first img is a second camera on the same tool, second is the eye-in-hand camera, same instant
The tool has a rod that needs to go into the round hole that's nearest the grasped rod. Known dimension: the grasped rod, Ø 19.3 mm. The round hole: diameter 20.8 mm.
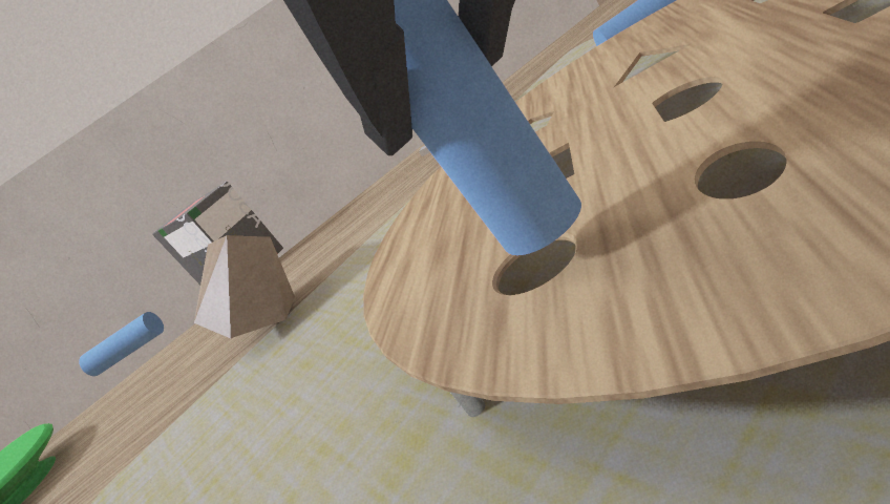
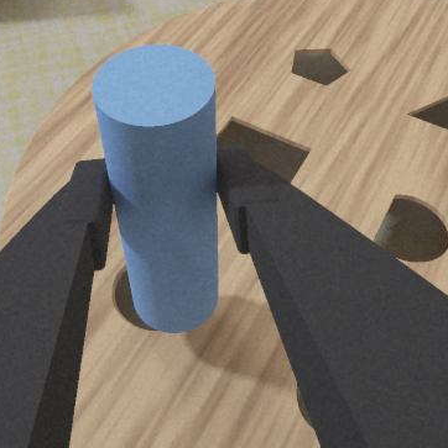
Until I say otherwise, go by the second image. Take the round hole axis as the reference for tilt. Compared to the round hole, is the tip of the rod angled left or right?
Right.
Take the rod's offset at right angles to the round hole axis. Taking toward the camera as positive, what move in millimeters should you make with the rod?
-7 mm
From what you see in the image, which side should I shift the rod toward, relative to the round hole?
The left
